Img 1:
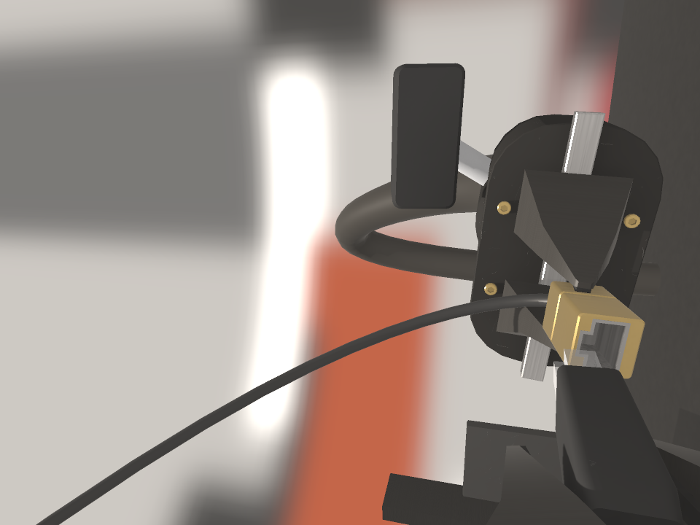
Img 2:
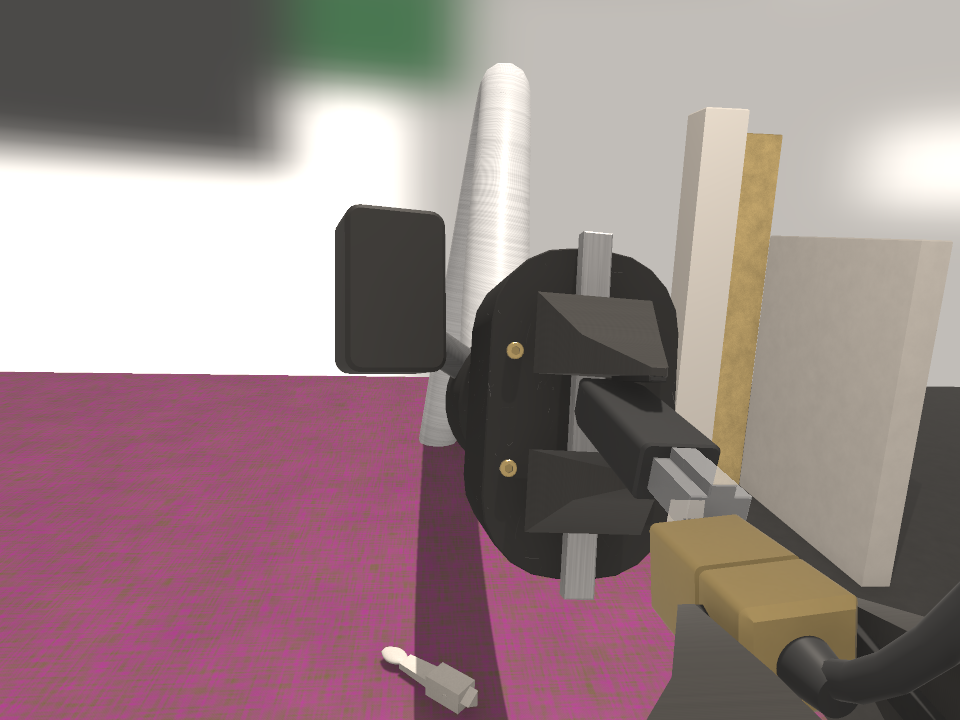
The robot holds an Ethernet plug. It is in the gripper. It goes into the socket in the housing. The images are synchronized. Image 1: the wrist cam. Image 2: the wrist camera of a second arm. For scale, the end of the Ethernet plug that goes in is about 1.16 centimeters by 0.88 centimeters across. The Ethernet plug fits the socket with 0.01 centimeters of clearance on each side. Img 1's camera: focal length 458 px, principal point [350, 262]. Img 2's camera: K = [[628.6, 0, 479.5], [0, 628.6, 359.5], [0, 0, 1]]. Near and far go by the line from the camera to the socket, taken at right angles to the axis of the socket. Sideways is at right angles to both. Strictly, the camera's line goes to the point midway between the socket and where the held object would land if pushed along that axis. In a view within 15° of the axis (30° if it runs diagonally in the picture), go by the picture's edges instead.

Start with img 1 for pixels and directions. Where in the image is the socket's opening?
[605, 346]
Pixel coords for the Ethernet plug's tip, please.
[578, 372]
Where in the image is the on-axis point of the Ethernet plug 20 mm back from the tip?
[590, 414]
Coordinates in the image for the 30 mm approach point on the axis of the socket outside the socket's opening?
[666, 417]
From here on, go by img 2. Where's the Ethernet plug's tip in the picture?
[717, 514]
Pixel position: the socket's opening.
[694, 561]
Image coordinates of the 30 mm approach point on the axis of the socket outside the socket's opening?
[628, 499]
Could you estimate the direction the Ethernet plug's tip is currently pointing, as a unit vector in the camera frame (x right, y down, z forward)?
[0.16, 0.29, -0.94]
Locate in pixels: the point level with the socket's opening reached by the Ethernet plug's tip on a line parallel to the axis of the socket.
[728, 521]
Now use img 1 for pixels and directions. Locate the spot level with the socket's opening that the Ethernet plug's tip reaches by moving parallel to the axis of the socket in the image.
[574, 365]
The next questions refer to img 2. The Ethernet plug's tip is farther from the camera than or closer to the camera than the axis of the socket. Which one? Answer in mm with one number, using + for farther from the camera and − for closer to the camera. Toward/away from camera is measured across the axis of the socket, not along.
0.1
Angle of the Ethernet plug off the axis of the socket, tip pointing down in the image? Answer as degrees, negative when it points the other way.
6
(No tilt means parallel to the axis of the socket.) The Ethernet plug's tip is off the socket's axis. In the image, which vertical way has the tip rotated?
Down
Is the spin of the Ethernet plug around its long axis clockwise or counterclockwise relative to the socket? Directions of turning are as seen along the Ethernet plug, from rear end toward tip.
Counterclockwise
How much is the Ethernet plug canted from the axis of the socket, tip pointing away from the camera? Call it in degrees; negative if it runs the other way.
8
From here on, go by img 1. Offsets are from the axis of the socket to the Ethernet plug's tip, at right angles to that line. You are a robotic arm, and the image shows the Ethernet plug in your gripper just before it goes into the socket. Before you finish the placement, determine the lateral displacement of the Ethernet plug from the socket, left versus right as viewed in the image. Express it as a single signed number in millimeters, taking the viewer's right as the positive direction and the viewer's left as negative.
-8.5 mm
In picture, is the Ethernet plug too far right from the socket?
No
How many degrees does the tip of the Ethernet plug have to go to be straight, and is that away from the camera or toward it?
8°, toward the camera
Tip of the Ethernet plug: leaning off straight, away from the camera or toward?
Away
